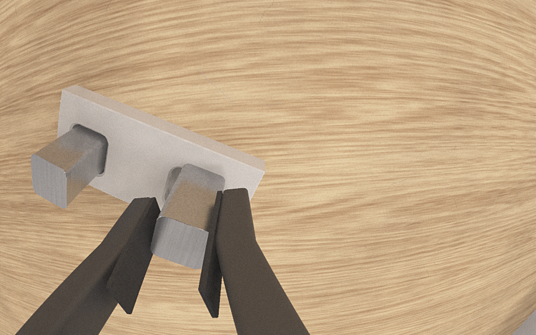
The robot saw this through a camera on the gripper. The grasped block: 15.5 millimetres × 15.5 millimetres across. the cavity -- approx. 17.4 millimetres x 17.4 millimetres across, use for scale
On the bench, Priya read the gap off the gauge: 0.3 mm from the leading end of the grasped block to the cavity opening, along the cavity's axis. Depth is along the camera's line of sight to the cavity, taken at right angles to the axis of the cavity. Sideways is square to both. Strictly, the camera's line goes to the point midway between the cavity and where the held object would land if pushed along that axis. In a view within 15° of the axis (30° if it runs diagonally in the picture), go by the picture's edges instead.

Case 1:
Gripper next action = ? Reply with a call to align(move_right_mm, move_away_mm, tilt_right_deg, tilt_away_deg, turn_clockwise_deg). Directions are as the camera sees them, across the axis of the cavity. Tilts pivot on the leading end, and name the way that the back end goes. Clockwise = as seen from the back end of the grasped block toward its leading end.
align(-2.4, 4.4, -1, 0, 0)
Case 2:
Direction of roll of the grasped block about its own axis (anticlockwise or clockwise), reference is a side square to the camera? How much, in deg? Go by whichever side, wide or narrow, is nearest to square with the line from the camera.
1.6° clockwise
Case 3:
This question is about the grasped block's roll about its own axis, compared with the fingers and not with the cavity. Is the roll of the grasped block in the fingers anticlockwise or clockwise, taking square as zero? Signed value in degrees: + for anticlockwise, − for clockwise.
-30.8
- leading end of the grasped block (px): [199, 187]
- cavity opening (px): [189, 194]
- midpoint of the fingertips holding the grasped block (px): [189, 208]
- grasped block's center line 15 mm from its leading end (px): [190, 213]
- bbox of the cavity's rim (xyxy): [162, 165, 219, 219]
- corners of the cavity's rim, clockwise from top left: [173, 165], [219, 184], [204, 219], [162, 203]
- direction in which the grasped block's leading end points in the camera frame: [-0.05, -0.45, 0.89]
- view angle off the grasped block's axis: 33.3°
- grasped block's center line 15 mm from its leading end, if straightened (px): [189, 213]
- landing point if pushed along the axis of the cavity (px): [199, 187]
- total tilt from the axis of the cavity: 1.0°
